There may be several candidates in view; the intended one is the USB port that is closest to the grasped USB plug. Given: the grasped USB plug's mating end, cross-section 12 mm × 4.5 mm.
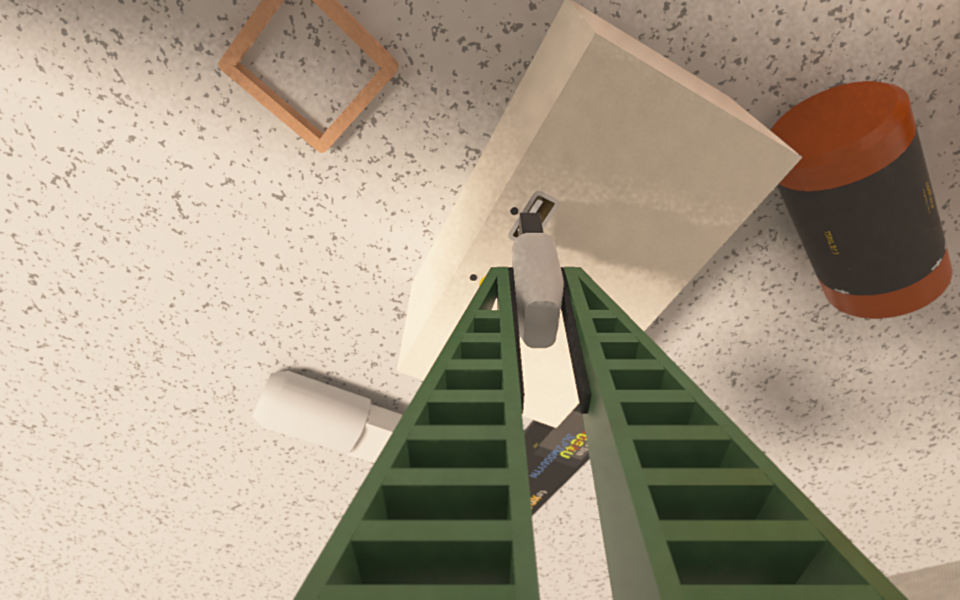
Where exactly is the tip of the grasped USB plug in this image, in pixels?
[528, 235]

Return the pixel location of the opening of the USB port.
[533, 219]

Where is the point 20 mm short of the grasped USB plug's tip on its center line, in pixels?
[535, 287]

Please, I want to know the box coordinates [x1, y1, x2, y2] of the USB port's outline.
[511, 194, 555, 243]

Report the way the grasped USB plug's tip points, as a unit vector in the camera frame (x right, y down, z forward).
[0.00, -0.60, 0.80]

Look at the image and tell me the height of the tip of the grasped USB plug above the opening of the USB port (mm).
9.2

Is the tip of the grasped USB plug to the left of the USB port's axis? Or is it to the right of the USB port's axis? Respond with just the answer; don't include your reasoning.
left

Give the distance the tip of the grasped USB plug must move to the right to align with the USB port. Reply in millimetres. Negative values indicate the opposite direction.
1.7

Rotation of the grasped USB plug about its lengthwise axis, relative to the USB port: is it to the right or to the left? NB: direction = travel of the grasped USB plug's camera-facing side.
left

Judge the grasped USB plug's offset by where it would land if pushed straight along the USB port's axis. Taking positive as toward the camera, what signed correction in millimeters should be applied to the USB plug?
-1.3 mm

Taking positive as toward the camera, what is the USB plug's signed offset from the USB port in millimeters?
+1.3 mm

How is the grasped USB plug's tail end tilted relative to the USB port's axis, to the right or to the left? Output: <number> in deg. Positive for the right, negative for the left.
0

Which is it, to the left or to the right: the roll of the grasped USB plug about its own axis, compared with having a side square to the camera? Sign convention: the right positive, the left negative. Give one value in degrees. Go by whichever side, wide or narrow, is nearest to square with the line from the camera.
10
